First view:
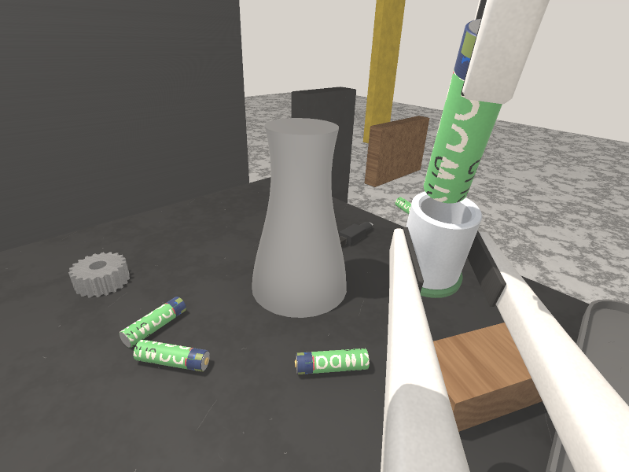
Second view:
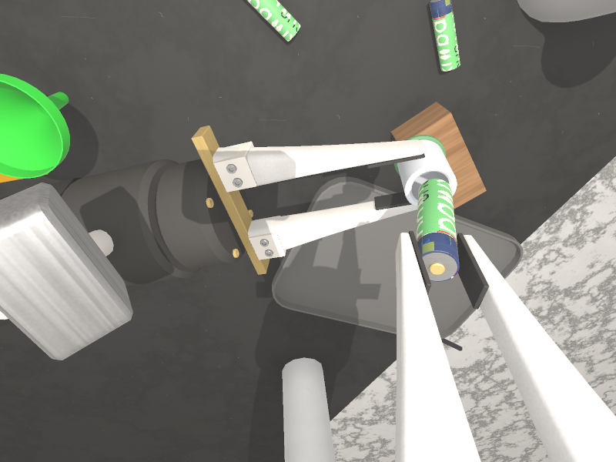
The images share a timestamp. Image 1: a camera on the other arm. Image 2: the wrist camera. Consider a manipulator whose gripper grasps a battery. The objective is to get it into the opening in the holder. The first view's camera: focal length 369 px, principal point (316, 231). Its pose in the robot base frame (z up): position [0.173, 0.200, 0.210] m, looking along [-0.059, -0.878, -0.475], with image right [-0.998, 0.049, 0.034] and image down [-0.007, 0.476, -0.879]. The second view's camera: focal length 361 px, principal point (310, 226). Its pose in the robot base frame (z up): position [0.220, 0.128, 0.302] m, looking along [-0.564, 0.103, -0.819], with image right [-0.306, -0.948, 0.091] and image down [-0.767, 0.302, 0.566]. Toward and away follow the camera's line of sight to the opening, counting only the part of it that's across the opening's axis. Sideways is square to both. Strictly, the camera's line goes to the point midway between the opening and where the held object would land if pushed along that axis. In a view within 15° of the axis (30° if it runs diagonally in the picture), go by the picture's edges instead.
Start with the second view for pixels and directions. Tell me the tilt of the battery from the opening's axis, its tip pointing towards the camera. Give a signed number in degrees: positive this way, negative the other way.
-5

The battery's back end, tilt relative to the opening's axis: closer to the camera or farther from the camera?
closer

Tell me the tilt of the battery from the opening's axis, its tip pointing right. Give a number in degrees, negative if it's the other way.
9

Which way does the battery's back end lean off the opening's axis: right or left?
left

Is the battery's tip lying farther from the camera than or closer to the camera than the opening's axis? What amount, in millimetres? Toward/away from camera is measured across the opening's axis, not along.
closer, 2 mm

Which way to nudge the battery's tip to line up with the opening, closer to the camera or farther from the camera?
farther
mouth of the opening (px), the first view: (446, 207)
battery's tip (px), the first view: (445, 189)
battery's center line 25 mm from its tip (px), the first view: (466, 123)
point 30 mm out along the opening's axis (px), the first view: (472, 123)
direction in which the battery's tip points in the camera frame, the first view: [0.02, 0.67, 0.74]
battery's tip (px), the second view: (434, 192)
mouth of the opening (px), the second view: (430, 188)
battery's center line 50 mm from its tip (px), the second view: (437, 267)
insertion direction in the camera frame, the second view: [0.07, -0.61, 0.79]
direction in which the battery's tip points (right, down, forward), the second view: [0.25, -0.58, 0.77]
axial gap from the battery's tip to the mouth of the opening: 7 mm
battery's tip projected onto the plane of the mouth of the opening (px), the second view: (431, 184)
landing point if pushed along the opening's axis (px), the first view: (440, 206)

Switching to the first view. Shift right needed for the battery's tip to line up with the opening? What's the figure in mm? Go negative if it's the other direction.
2

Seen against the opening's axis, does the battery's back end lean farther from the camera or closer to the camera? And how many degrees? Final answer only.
closer, 11°

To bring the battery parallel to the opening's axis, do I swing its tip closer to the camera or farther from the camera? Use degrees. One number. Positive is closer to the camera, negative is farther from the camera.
11
